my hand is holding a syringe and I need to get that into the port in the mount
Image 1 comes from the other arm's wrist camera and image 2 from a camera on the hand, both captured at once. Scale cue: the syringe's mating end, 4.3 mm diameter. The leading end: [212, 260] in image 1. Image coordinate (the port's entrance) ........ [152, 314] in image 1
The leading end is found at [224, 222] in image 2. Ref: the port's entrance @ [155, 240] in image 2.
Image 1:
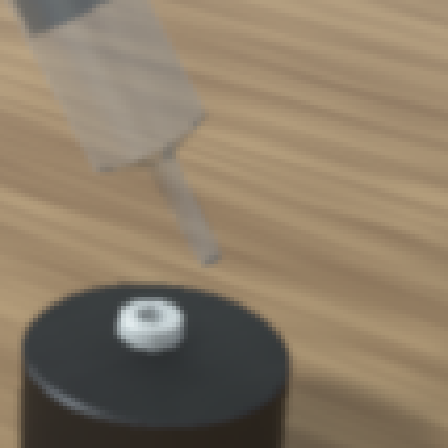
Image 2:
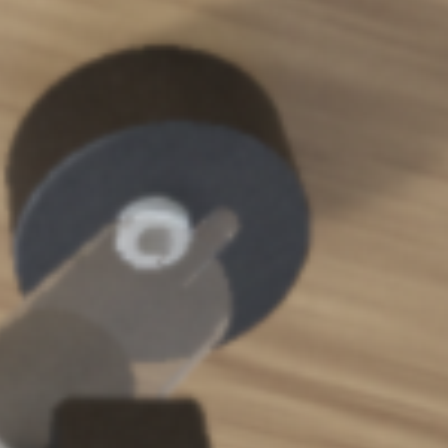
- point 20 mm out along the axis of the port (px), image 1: [159, 187]
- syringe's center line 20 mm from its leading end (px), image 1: [147, 135]
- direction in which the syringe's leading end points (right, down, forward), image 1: [0.46, 0.88, 0.11]
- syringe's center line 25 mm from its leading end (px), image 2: [131, 314]
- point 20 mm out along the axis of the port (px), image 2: [176, 344]
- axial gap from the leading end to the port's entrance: 6.2 mm
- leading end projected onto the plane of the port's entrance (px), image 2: [217, 192]
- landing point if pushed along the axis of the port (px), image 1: [209, 298]
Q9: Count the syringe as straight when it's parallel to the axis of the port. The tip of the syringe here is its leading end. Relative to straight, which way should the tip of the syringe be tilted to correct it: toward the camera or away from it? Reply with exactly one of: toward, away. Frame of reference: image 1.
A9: away
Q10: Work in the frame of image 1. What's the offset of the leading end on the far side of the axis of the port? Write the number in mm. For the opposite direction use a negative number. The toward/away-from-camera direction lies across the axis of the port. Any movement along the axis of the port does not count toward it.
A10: +5.8
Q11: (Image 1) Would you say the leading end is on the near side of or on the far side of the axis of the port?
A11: far side
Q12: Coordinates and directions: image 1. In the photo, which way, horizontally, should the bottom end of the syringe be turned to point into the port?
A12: Left
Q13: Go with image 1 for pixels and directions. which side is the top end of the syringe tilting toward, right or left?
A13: left
